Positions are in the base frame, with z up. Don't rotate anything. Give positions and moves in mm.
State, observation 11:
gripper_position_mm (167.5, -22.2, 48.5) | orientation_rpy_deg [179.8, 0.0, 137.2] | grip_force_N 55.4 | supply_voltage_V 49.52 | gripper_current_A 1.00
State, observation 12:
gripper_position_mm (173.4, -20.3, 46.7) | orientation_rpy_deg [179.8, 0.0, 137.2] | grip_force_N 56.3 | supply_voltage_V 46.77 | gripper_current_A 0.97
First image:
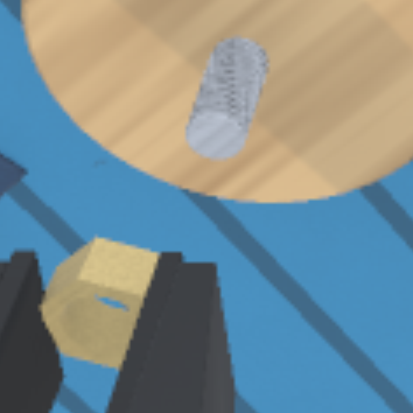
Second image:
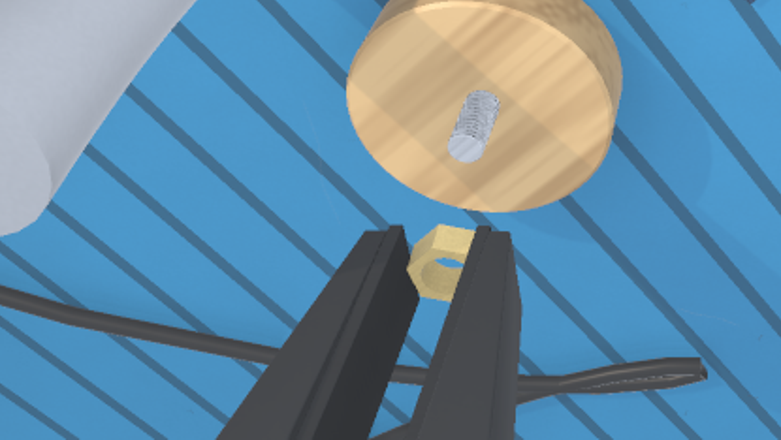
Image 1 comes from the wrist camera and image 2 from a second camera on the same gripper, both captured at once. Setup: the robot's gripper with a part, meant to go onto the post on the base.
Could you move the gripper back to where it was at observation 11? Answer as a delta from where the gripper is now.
(-5.9, -1.9, 1.8)
